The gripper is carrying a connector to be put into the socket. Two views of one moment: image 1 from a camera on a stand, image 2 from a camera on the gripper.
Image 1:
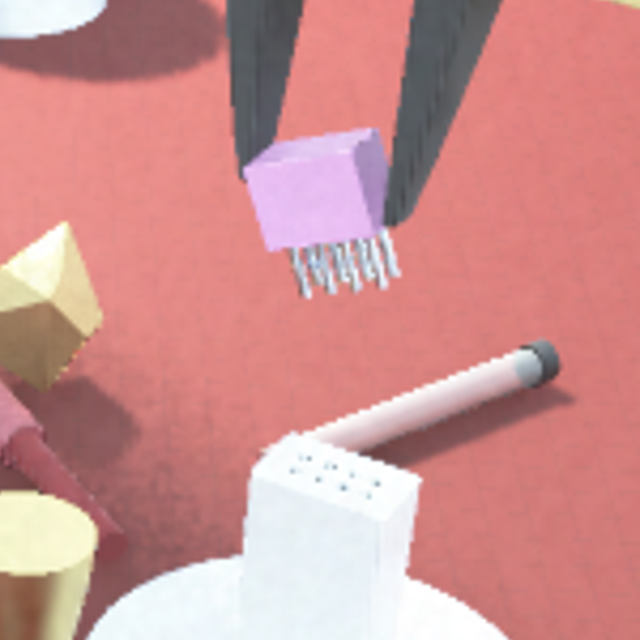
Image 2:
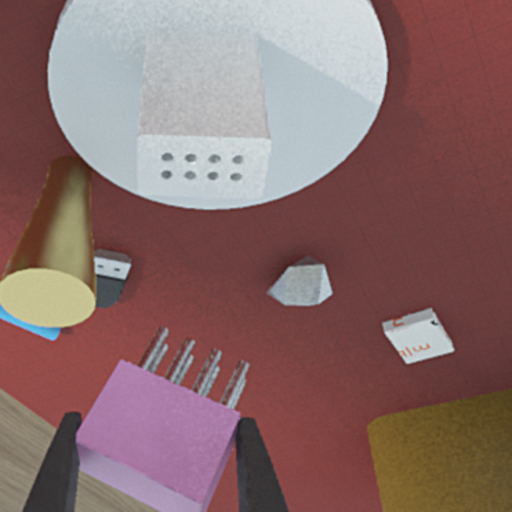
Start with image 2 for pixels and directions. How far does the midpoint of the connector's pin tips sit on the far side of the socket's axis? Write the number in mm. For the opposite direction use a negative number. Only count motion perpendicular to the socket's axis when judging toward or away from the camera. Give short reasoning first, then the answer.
Image 2: leading end at x=202, y=354, socket at x=202, y=168
Image 1: leading end at x=349, y=285, socket at x=336, y=475
Let g be the gap along the axis, d the offset away from image 2's camera, and s the offset to the right in image 2
s ≈ -0.5 mm
In image 2 it looks 33.0 mm out along the axis: 0.68 g + 0.73 d = 33.0
In image 1 it looks 33.1 mm out along the axis: 0.85 g - 0.51 d - 0.16 s = 33.1
Solving: g = 42.3 mm, d = 5.8 mm
Answer: 5.8

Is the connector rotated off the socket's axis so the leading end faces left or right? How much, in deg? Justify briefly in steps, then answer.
Leading end at x=202, y=354
20 mm back along its center line: x=151, y=454
If it were straight, that would be at x=203, y=467
The difference has a component of 52.4 px left
At about 6.38 px/mm, that's 52.4 / 6.38 = 8.2 mm
Its rear end leans asin(8.2 / 20) = 24° that way, so its leading end points right
Answer: 24° right
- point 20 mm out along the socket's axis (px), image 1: x=348, y=382
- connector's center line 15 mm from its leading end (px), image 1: x=326, y=204
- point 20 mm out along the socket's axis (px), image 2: x=203, y=237
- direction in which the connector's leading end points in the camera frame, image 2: [0.44, -0.63, 0.64]
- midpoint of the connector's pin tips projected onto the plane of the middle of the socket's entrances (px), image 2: x=200, y=187
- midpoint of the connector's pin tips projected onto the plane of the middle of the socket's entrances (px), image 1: x=322, y=489
